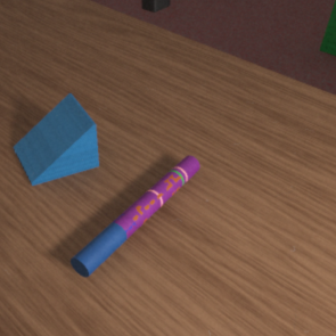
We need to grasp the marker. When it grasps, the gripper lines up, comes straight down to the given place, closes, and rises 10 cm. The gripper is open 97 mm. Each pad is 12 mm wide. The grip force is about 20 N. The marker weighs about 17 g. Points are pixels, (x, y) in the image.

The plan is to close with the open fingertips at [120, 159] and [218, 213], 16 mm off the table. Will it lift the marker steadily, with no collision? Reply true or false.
false
